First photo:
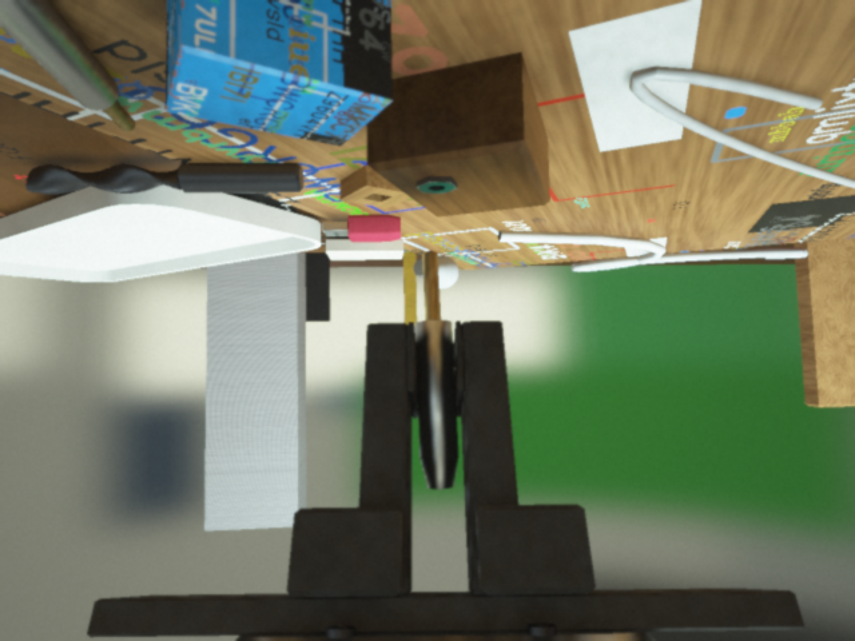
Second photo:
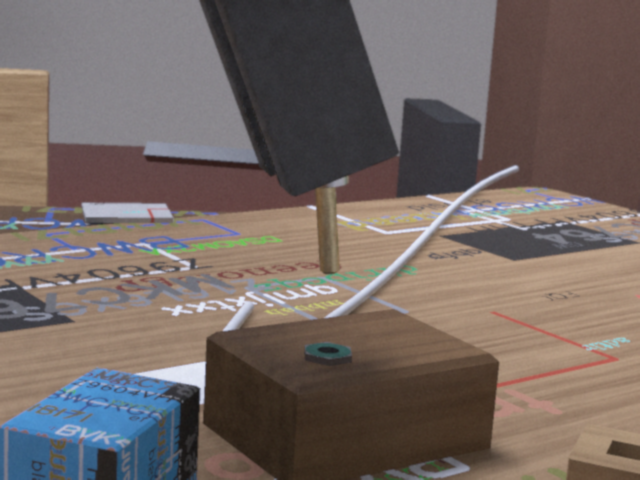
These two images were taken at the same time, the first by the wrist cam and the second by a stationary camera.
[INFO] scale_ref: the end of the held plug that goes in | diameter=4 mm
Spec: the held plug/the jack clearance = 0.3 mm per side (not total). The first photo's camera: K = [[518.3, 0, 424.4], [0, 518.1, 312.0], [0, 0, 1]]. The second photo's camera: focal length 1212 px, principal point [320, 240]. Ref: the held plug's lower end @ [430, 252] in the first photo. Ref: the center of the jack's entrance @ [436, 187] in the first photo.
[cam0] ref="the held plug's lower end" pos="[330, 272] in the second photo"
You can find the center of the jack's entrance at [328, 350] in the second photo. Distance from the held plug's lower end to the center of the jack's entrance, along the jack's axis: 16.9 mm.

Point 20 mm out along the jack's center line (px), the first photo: [438, 265]
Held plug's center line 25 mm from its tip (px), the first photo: [434, 351]
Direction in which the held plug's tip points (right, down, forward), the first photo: [-0.04, -0.98, 0.19]
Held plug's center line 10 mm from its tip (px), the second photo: [327, 223]
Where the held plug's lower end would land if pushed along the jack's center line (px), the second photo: [324, 353]
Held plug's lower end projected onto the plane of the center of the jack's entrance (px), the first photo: [428, 186]
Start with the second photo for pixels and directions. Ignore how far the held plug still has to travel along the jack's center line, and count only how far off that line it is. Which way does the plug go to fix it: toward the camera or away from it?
Away from the camera, 2.3 mm.
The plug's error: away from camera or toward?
Toward the camera.
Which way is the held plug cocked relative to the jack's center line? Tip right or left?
Right
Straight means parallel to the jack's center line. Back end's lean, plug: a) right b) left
b
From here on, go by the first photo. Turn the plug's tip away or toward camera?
toward
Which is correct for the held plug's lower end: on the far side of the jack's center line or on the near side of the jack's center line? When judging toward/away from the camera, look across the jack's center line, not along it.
Near side
